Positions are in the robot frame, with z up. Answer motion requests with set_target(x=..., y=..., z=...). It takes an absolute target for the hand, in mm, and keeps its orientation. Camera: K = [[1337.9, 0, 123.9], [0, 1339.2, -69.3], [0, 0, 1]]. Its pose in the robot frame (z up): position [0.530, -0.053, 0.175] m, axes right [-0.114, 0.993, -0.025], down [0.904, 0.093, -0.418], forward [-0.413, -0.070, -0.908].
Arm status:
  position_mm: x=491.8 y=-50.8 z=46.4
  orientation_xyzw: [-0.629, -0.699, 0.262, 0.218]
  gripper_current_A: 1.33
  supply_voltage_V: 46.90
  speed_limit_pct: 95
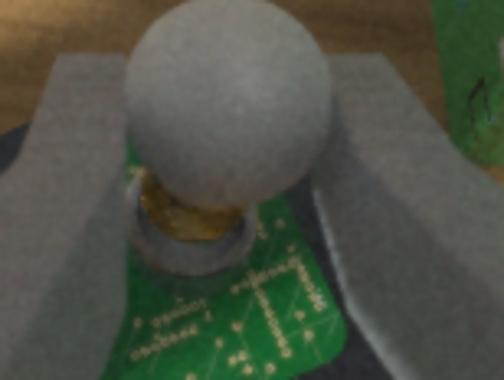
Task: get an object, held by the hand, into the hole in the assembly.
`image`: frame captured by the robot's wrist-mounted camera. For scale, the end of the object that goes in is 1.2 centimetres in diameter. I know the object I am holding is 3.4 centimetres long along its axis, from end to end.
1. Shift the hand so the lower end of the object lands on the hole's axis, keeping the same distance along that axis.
set_target(x=492.0, y=-50.8, z=46.4)
